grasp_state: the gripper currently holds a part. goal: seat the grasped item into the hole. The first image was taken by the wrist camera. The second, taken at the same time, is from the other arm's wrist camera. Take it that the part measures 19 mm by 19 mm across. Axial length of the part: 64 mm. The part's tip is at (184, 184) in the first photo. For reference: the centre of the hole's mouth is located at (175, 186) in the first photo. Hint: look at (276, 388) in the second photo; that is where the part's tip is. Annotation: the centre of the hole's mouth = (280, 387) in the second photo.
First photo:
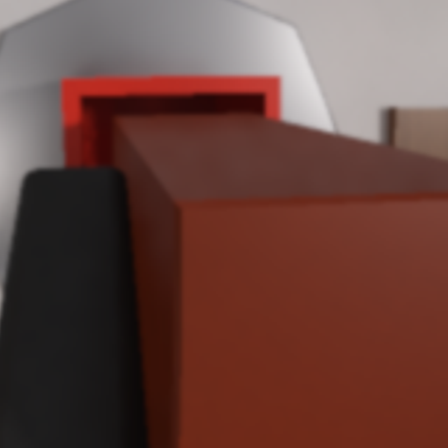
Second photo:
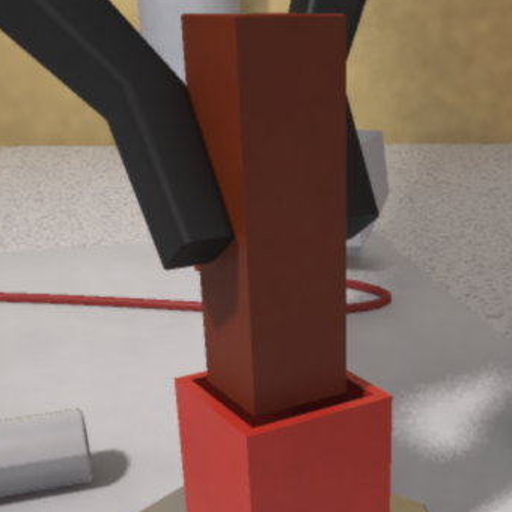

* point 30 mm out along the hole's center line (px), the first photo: (216, 237)
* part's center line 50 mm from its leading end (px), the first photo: (290, 302)
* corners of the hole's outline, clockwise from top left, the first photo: (79, 95), (265, 92), (263, 272), (85, 279)
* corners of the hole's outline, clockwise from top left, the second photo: (190, 379), (304, 352), (374, 394), (252, 428)
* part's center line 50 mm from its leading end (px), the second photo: (265, 107)
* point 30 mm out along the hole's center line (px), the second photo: (275, 228)
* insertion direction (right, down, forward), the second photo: [0.00, 0.91, 0.42]
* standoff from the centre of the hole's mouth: 0.2 mm
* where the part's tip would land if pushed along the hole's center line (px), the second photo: (276, 388)
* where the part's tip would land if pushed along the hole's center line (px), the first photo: (183, 184)
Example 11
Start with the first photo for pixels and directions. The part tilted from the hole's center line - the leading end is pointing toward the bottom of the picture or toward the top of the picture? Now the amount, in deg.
0 degrees
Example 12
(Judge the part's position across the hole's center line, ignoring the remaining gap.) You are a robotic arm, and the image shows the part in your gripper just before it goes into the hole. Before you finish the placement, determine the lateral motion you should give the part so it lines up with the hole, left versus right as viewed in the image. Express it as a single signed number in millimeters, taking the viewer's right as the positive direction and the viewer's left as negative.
-1.2 mm
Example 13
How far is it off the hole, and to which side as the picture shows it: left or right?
1.2 mm to the right
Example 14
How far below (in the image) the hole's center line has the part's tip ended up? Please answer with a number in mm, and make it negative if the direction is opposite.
-0.3
